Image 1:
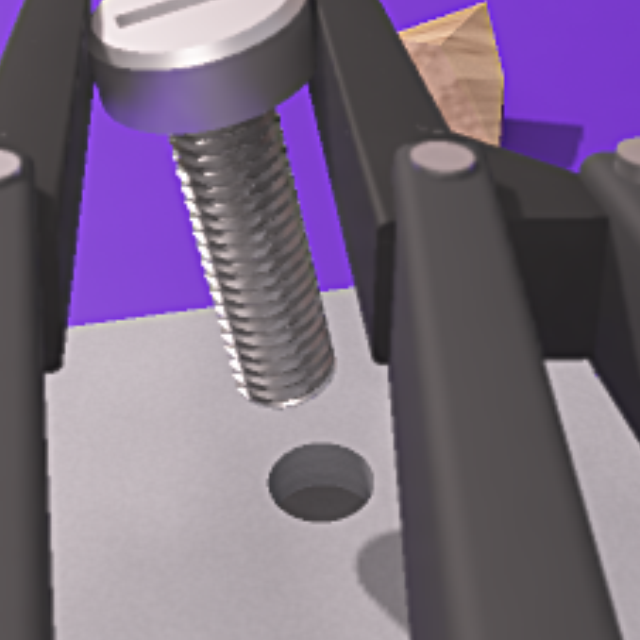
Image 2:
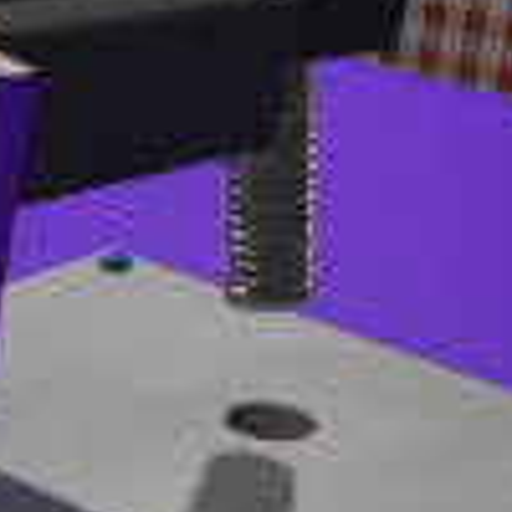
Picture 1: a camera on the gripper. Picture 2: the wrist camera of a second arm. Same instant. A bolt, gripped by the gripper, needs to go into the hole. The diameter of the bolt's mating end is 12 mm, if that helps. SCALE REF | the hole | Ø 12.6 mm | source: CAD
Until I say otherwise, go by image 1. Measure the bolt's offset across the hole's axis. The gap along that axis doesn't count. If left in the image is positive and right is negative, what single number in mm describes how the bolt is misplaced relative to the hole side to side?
+3 mm
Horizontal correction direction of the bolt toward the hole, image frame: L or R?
R
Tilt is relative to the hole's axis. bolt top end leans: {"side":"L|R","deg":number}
{"side":"L","deg":8}
